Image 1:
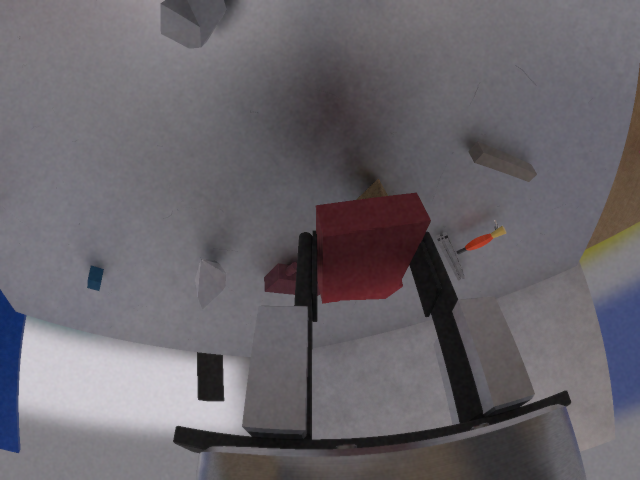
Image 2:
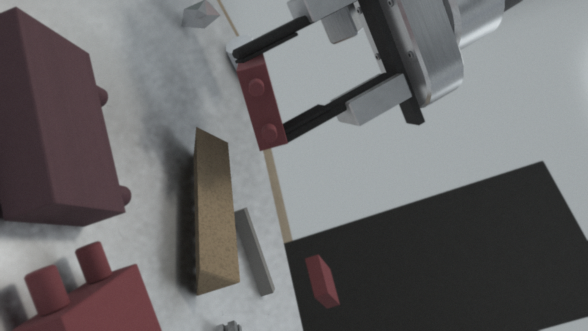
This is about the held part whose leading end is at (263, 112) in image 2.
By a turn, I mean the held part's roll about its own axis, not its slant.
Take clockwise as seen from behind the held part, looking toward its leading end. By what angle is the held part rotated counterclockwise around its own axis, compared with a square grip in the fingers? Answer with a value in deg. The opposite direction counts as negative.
10
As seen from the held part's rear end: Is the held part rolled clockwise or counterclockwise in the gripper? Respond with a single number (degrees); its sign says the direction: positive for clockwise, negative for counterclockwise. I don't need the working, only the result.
-10
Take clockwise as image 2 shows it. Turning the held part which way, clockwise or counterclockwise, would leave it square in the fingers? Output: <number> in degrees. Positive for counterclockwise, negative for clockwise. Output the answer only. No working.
10
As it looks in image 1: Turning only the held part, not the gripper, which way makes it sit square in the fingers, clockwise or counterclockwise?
Clockwise
